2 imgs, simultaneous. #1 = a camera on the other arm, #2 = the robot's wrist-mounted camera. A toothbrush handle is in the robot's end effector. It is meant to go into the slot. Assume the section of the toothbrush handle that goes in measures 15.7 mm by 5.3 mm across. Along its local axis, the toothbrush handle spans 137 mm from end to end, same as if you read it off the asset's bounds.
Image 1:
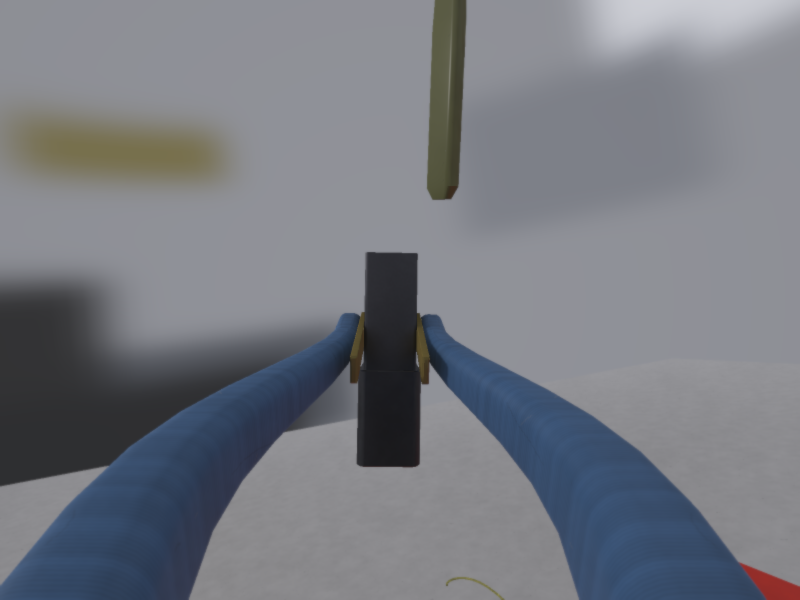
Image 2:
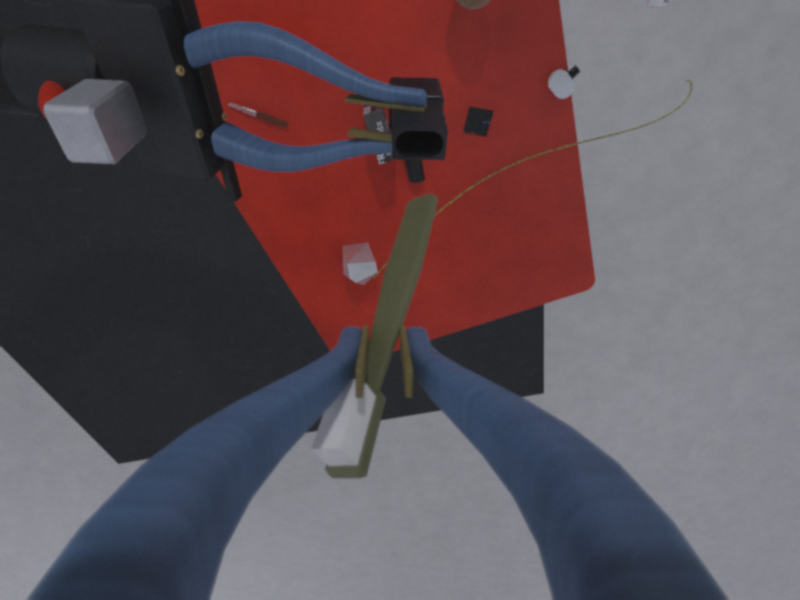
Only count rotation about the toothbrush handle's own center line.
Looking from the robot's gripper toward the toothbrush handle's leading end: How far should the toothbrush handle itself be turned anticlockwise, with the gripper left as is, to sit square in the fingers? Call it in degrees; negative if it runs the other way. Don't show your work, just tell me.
-26
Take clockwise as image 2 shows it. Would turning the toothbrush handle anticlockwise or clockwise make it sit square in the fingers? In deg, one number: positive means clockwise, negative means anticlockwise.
26
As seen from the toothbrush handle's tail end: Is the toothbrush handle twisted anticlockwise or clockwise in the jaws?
anticlockwise
